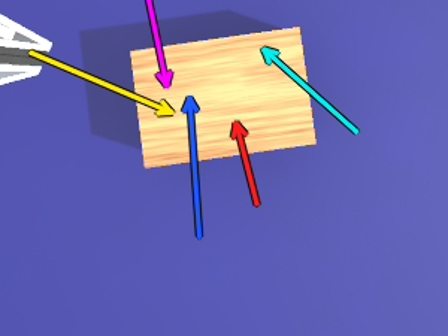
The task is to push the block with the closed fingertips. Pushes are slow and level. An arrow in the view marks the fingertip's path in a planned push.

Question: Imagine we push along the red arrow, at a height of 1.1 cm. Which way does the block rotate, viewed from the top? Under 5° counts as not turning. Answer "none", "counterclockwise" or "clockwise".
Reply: none
